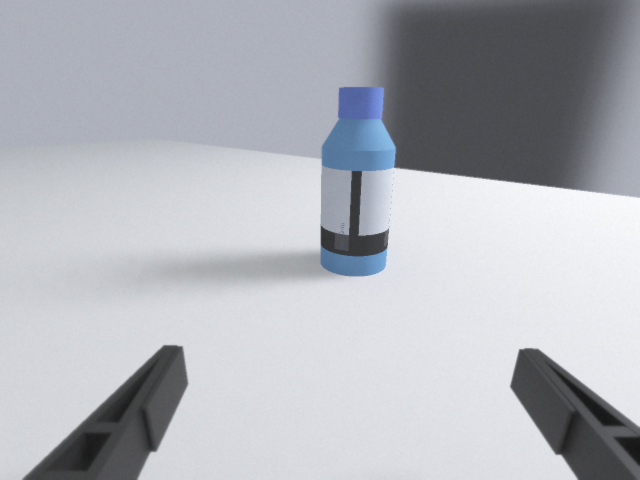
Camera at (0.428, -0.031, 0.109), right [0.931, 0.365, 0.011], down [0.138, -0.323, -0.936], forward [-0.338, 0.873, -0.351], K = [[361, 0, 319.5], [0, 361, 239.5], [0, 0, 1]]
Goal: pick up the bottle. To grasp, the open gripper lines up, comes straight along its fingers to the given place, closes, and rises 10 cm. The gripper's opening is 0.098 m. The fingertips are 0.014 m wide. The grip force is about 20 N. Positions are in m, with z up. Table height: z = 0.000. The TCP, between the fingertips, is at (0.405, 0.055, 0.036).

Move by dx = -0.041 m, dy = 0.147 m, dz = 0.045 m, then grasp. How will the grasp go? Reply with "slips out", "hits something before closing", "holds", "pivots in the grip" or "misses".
holds

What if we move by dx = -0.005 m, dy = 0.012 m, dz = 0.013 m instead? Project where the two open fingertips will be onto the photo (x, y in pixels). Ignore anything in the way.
(193, 303) and (501, 306)

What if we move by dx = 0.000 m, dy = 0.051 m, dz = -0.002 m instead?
(270, 292) and (500, 295)
